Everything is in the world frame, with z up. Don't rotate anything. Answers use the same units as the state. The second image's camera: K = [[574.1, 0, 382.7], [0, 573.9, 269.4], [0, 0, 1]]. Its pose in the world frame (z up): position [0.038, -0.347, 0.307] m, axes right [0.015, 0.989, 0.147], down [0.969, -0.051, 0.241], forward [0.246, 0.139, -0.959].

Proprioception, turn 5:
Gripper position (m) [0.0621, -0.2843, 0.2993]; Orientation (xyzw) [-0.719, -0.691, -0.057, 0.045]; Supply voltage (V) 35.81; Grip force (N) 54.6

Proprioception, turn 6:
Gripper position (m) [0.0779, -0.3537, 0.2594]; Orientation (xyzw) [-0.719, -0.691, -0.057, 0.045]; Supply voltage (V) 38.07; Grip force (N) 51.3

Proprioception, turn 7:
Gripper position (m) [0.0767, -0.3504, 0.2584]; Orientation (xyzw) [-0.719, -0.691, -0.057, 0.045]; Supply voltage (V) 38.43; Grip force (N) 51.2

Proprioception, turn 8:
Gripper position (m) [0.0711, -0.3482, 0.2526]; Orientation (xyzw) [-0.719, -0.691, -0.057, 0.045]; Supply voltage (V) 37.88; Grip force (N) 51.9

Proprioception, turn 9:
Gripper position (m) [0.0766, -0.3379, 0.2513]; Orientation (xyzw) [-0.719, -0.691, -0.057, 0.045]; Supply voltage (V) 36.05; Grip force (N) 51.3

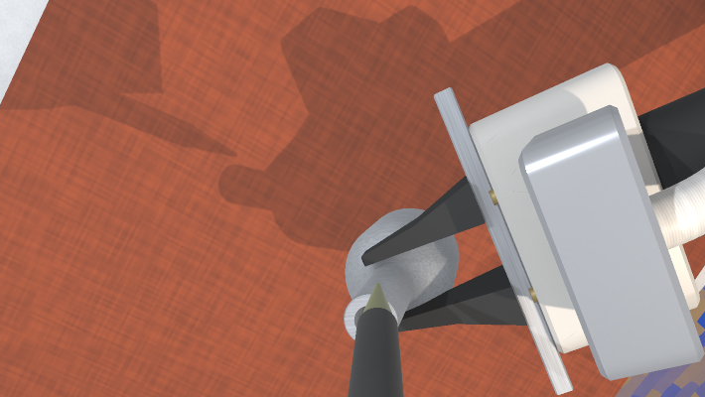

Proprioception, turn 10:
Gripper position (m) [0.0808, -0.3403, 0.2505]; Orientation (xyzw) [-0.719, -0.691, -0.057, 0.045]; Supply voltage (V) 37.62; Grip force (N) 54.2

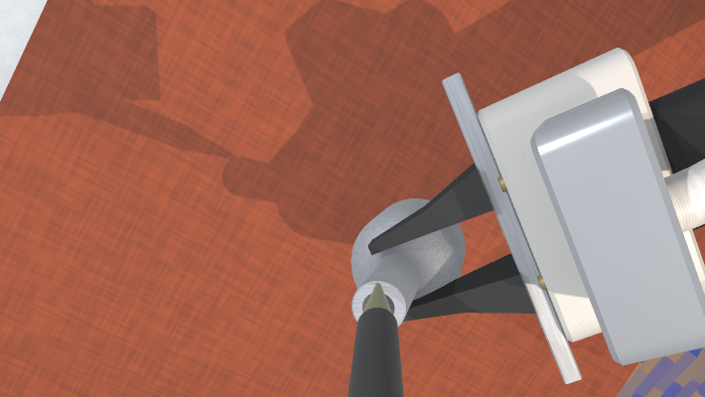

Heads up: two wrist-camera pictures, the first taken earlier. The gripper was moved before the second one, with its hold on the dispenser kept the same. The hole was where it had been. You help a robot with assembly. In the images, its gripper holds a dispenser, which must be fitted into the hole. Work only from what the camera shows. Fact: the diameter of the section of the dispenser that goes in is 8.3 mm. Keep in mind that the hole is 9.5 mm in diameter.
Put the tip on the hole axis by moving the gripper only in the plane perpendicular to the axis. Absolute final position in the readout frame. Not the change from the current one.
[0.0879, -0.3407, 0.2504]

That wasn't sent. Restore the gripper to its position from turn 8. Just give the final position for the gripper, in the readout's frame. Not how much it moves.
[0.0711, -0.3482, 0.2526]
